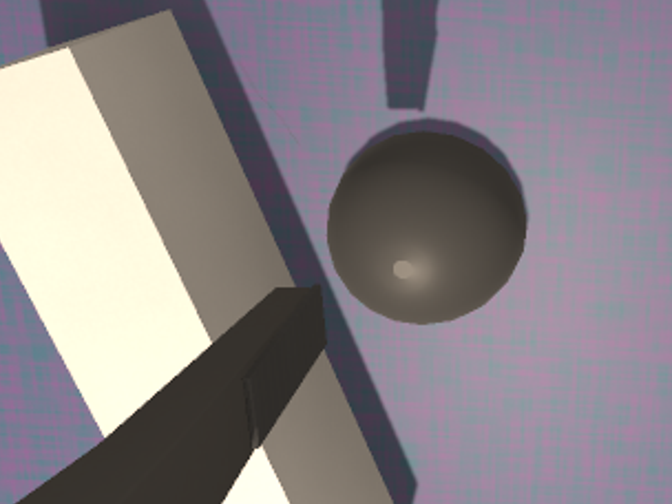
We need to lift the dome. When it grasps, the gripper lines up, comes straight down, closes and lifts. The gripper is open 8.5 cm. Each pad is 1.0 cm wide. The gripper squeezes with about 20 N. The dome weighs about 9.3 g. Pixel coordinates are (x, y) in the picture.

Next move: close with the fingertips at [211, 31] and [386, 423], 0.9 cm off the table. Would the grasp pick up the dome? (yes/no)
no
